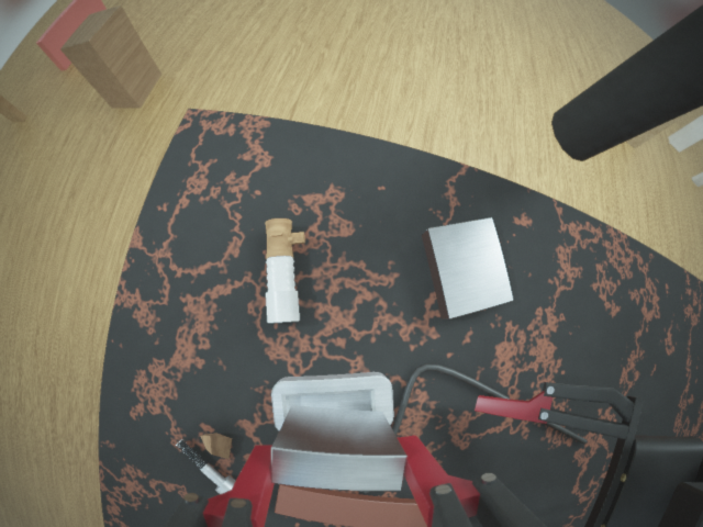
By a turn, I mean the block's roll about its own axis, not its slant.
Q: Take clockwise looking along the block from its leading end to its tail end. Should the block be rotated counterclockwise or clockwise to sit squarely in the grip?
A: clockwise

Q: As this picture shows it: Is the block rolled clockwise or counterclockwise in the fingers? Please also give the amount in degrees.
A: clockwise, 8°

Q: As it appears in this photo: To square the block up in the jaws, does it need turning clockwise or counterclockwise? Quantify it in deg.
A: counterclockwise, 8°
